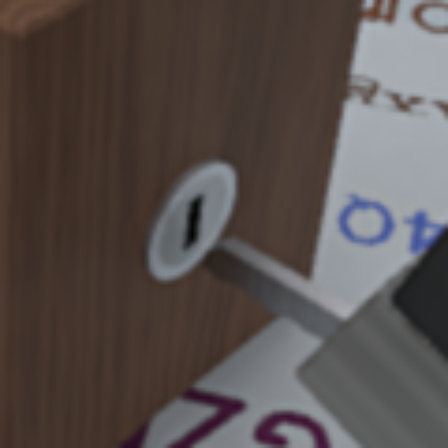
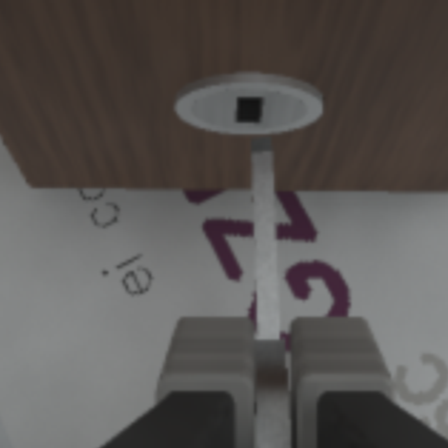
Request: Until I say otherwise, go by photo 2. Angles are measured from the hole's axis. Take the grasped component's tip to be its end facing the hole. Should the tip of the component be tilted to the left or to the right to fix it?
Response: The tip should be tilted to the right.
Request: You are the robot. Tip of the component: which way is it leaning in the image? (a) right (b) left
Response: b
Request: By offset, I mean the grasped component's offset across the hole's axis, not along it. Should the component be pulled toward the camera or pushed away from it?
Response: pulled
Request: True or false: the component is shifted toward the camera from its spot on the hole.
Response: False
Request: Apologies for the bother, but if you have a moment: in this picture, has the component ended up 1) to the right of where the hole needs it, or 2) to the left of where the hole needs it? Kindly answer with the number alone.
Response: 1
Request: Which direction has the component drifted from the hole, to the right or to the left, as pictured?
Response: It has drifted to the right.
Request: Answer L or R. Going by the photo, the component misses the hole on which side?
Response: R
